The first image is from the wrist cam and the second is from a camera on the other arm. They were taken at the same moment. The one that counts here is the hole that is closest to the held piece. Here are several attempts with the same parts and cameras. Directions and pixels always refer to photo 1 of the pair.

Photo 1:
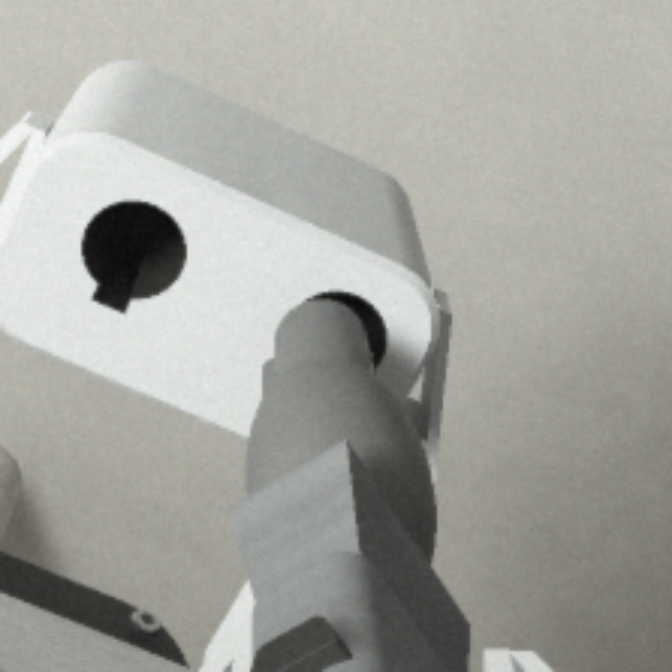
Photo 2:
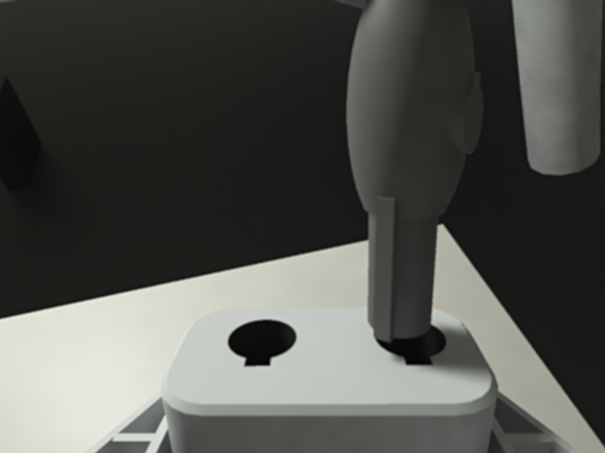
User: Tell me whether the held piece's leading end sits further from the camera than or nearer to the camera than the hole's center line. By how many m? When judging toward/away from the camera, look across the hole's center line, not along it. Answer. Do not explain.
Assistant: Nearer, 0.0010 m

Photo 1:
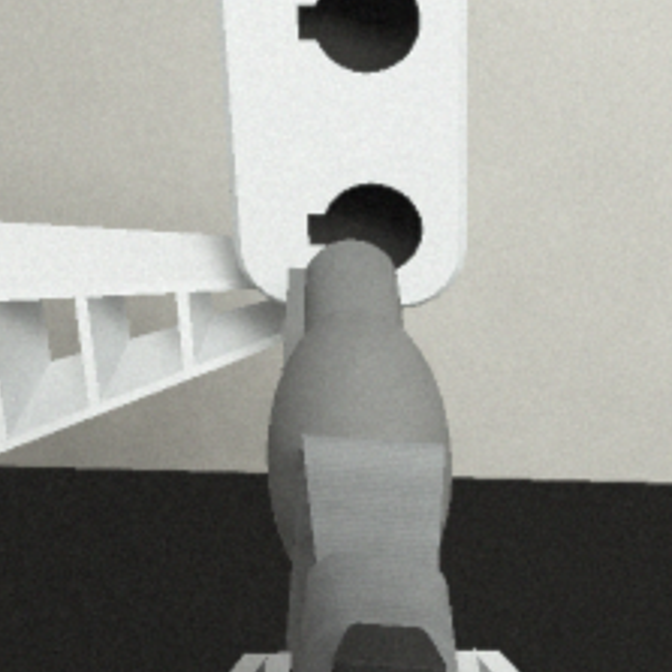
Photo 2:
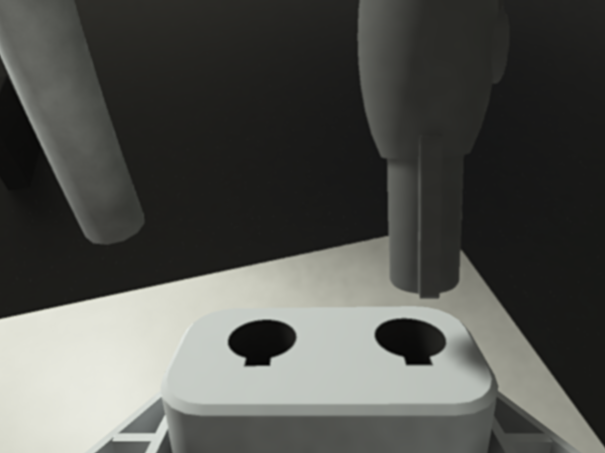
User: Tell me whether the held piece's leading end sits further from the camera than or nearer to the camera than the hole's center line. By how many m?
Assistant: Further, 0.0014 m
